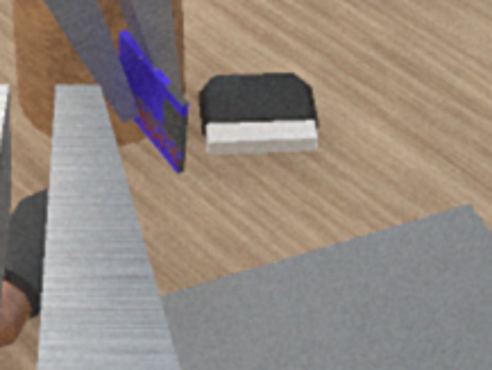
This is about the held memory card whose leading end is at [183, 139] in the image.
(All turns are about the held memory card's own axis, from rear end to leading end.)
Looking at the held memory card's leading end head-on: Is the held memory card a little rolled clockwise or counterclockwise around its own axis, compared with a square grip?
clockwise
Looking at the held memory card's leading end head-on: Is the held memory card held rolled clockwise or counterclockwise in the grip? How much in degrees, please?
18° clockwise
